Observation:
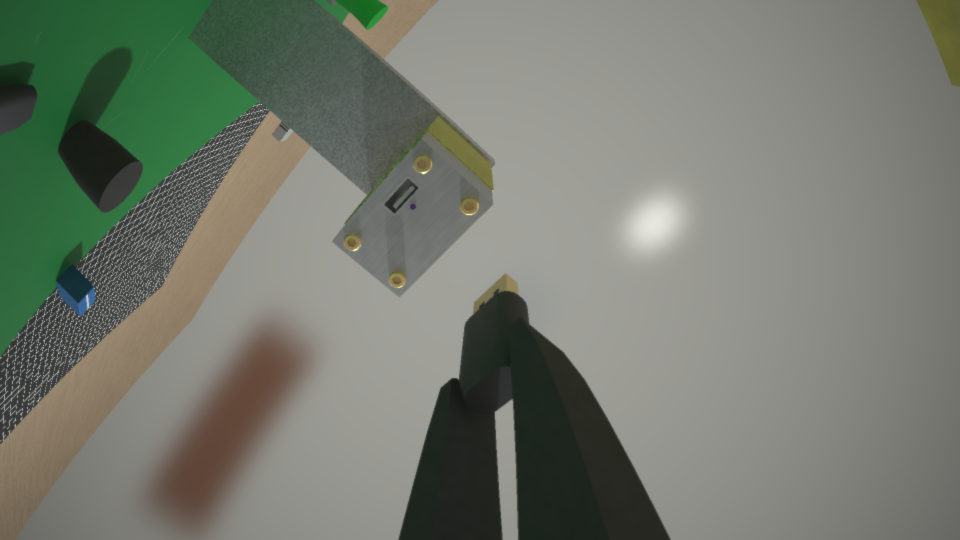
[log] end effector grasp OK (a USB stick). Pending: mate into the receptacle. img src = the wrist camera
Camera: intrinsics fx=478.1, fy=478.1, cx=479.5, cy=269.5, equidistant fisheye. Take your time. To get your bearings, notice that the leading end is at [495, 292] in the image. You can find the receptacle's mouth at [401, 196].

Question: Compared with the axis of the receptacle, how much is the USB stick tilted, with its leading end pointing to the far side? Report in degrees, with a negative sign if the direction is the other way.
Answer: -2.0
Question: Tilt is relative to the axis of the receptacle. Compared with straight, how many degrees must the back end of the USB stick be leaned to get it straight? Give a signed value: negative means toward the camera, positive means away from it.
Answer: -2.0°
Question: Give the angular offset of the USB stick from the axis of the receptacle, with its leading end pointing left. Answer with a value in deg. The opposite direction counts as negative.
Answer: -1.3
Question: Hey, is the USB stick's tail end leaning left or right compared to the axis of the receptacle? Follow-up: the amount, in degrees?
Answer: Left, 1.3 degrees
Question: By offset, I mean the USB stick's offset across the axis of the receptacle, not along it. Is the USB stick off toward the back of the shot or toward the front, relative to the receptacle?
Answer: Toward the back
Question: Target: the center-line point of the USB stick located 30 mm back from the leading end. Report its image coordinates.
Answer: [495, 364]
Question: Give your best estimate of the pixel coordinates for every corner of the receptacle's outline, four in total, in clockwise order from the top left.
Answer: [407, 178], [418, 187], [394, 213], [383, 204]
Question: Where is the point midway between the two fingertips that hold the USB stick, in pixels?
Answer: [500, 367]
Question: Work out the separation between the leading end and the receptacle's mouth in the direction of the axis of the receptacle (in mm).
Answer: 40.6 mm
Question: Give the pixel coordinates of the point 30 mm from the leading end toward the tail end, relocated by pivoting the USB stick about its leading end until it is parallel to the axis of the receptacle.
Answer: [499, 361]
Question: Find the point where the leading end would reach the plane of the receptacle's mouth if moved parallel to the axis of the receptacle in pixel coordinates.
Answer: [492, 237]
